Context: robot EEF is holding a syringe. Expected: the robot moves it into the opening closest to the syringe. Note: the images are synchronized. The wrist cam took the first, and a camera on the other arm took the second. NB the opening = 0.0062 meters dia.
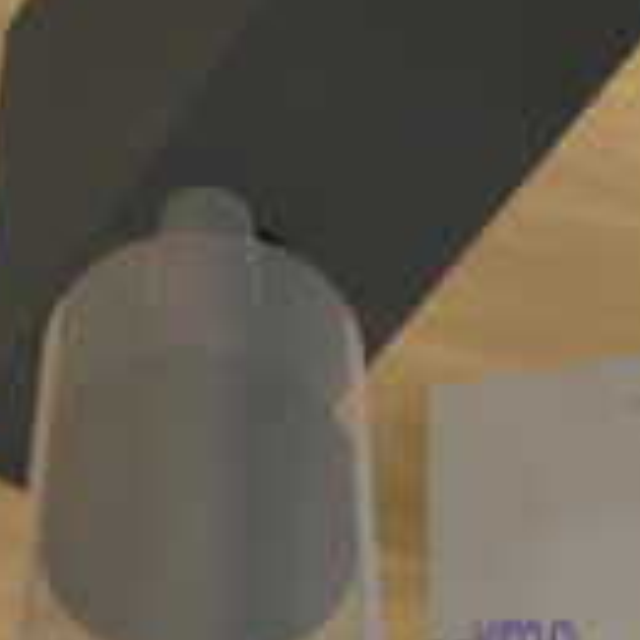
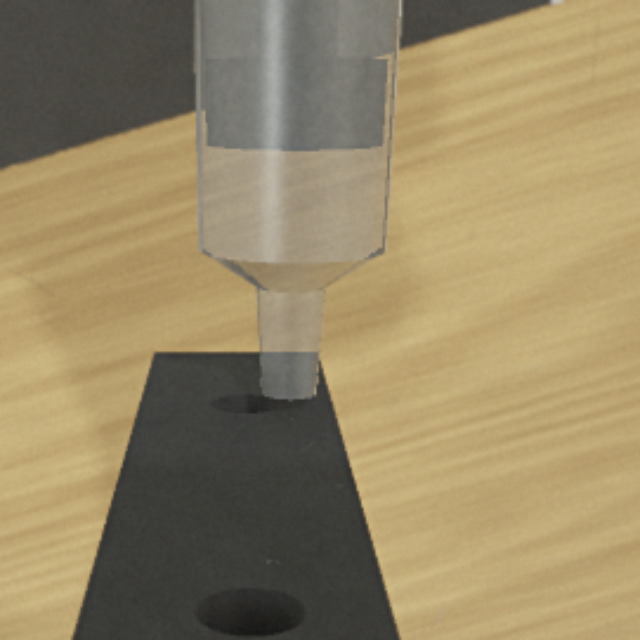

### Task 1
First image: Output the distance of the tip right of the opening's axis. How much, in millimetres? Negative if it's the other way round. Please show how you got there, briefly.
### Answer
Tip at [206, 224], opening at [240, 272]
Gap along the axis ≈ 1.7 mm
Pushed straight in, it lands at [207, 205]
Its miss has a component of 34.3 px left
Scale that way ≈ 18.69 px/mm
Offset = 34.3 / 18.69 = 1.8 mm
=> -1.8

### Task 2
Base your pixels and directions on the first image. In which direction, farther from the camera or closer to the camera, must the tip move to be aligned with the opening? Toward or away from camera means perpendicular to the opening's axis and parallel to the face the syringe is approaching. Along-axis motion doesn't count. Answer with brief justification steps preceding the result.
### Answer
The first image: tip at [206, 224], opening at [240, 272]
The second image: tip at [288, 392], opening at [245, 403]
Let g be the gap along the axis, d the offset away from the first image's camera, and s the offset to the right in the first image
s ≈ -1.8 mm
In the first image it looks -2.5 mm out along the axis: 0.58 g + 0.82 d + 0.01 s = -2.5
In the second image it looks 1.0 mm out along the axis: 0.96 g + 0.23 d - 0.14 s = 1.0
Solving: g = 1.8 mm, d = -4.3 mm
=> Farther

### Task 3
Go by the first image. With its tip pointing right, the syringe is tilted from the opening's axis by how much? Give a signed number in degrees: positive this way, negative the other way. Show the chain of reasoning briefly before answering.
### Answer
Tip at [206, 224]
20 mm back along its center line: [200, 471]
If it were straight, that would be at [200, 471]
The difference has a component of 0.0 px right
At about 21.87 px/mm, that's 0.0 / 21.87 = 0.0 mm
Its tail end leans asin(0.0 / 20) = 0° that way
=> 0
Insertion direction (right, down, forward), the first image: [0.00, -0.65, 0.76]
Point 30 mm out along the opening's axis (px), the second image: [246, 22]
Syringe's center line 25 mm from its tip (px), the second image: [296, 69]
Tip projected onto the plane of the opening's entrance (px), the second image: [288, 411]

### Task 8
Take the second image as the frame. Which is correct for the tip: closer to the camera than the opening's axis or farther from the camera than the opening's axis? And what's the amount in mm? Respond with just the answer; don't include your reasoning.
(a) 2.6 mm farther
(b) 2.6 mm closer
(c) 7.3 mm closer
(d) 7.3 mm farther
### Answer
b

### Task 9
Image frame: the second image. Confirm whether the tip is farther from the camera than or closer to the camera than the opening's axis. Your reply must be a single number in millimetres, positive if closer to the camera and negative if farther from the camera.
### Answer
2.6
